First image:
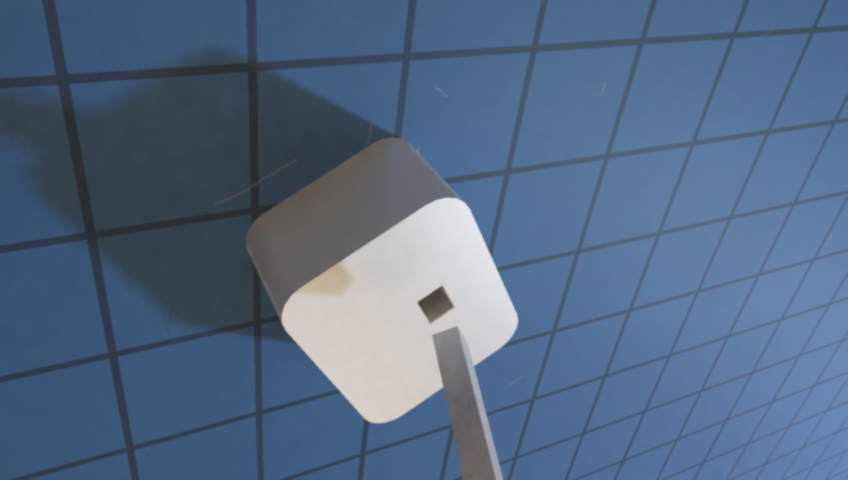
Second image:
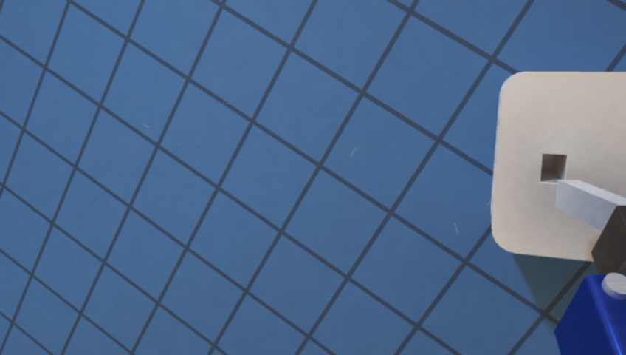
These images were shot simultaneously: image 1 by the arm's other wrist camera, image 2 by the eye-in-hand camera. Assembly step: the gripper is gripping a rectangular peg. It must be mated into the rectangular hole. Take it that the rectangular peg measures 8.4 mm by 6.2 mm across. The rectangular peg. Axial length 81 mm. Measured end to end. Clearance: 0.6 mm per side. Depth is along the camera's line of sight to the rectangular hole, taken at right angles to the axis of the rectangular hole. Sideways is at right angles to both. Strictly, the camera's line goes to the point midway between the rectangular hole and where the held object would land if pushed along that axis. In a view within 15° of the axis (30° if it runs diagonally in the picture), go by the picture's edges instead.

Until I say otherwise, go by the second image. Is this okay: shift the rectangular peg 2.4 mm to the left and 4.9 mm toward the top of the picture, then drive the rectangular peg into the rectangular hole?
No. Swing the rectangular peg's tail end 18 degrees to the left, pivoting on its tip. Then make that move, and push it straight in.

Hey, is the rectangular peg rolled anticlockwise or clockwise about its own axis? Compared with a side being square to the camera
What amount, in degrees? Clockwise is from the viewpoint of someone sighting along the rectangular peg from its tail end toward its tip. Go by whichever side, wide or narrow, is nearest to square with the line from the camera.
anticlockwise, 23 degrees
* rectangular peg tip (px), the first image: (450, 339)
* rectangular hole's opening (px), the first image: (436, 305)
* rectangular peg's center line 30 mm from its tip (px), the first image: (479, 460)
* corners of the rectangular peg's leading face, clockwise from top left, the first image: (431, 334), (457, 325), (468, 344), (443, 353)
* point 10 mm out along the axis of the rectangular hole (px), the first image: (455, 331)
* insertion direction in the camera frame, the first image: [-0.44, -0.56, 0.70]
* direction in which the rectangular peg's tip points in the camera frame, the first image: [-0.17, -0.71, 0.68]
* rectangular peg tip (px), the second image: (566, 193)
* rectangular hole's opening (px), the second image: (553, 168)
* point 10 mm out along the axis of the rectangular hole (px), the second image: (557, 174)
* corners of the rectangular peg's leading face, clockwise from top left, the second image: (557, 179), (578, 180), (575, 207), (555, 206)
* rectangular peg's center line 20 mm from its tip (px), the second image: (602, 209)
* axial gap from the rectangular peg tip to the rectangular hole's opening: 15.0 mm
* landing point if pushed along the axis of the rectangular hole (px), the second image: (560, 183)
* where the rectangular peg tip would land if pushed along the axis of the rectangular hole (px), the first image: (421, 299)

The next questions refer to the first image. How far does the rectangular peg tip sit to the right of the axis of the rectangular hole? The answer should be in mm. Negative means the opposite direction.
-2.1
